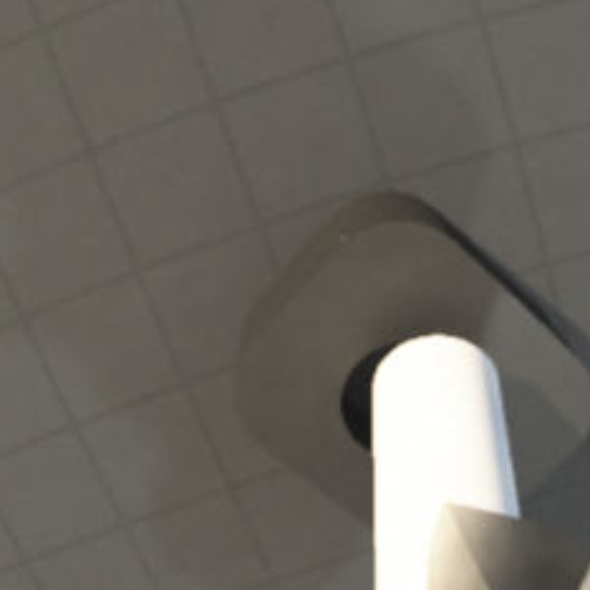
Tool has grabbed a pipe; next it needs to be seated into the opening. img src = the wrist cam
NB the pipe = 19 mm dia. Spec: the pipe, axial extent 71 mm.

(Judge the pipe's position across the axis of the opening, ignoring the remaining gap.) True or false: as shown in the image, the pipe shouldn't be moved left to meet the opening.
False
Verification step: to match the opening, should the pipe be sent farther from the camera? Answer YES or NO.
YES
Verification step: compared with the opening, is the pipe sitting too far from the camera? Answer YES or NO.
NO
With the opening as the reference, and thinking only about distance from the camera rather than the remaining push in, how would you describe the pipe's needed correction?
Further from the camera
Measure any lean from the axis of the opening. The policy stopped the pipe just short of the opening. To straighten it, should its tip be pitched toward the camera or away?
Its tip should be pitched away from the camera.
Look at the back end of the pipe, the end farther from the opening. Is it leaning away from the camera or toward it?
Away
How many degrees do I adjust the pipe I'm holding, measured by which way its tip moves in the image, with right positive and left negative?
-8°
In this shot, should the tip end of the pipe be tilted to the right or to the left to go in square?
It should be tilted to the left.
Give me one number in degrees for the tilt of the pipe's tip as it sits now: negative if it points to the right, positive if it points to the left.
-8°
